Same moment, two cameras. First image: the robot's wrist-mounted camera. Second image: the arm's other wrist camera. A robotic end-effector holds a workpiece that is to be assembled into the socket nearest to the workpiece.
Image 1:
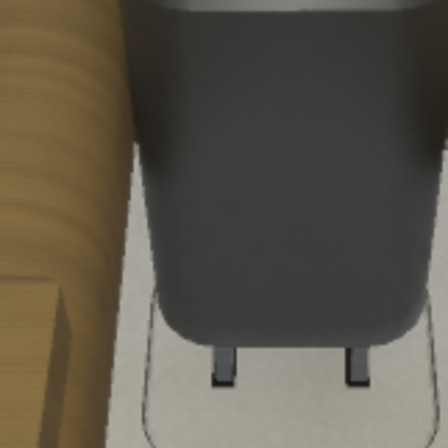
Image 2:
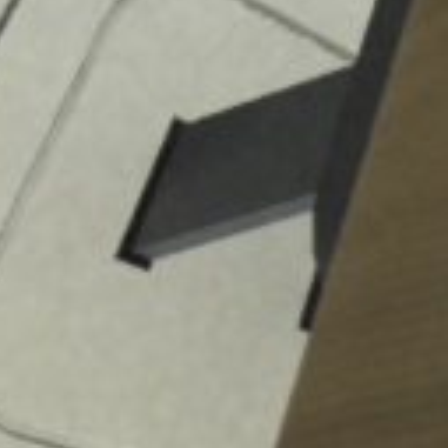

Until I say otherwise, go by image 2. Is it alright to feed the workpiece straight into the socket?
Yes. It's lined up and straight, so push it straight in.

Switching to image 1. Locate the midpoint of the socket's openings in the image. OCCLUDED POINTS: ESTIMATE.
[290, 353]

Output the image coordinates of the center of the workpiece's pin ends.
[291, 352]

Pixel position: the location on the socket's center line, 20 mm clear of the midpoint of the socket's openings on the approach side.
[290, 236]

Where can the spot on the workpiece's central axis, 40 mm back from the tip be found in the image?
[291, 87]

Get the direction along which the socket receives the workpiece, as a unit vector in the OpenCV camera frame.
[0.00, 0.72, 0.69]

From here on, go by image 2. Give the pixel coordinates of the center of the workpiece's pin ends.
[254, 229]

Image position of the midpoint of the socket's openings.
[251, 229]

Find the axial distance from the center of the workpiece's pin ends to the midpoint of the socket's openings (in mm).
0.2 mm

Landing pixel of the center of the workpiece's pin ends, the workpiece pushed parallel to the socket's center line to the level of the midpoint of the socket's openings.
[252, 230]

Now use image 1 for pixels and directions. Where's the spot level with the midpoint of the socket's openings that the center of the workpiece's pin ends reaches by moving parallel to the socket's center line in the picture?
[291, 353]
